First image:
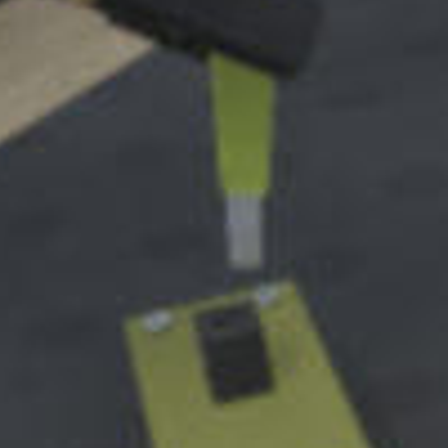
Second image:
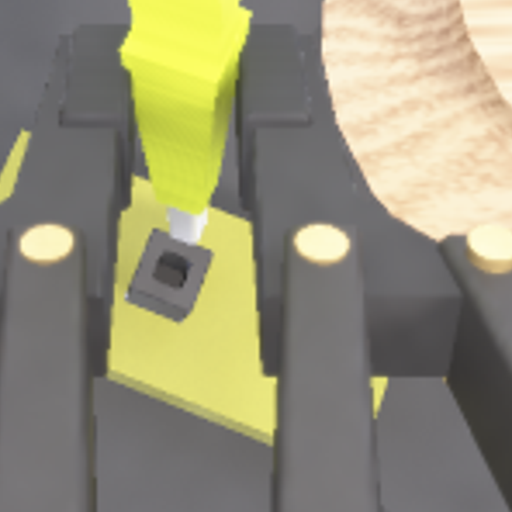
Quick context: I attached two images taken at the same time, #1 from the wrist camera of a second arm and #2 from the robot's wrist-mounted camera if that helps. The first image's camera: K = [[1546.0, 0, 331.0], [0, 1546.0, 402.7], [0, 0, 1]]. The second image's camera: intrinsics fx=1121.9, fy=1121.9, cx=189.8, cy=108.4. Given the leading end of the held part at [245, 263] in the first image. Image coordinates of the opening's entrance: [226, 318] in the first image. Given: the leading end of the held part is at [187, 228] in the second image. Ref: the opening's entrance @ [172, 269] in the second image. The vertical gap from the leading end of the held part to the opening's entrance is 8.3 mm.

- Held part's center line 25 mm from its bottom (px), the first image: [242, 100]
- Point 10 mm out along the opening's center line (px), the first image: [214, 261]
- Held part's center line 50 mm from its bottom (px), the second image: [186, 17]
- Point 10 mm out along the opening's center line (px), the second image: [179, 257]
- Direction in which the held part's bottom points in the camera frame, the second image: [0.00, 0.55, 0.84]
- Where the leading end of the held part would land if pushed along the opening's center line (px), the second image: [181, 240]
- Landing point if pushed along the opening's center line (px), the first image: [254, 310]
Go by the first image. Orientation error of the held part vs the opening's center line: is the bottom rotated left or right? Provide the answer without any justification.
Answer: Left
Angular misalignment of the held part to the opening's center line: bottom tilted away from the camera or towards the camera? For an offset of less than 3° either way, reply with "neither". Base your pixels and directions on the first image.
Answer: Towards
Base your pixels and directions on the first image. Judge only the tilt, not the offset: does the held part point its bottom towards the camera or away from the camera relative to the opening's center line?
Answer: Towards
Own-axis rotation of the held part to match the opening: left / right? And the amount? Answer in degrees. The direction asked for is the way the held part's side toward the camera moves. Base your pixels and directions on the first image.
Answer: Hard to tell from this view: somewhere between 8° left and 20° right. A closer look or another angle would help.
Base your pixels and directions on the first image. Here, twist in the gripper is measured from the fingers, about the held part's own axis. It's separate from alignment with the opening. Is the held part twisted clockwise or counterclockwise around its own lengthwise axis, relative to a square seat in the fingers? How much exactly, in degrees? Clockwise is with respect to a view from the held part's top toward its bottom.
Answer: Can't tell exactly from this view: somewhere between 47° clockwise and 19° clockwise. I'd look again from closer, or from another side.
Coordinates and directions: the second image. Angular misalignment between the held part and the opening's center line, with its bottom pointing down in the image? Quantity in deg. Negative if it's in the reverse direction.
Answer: 15
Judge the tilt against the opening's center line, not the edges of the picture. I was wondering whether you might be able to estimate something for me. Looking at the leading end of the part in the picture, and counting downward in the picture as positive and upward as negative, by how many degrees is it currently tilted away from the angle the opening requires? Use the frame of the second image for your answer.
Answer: +15°
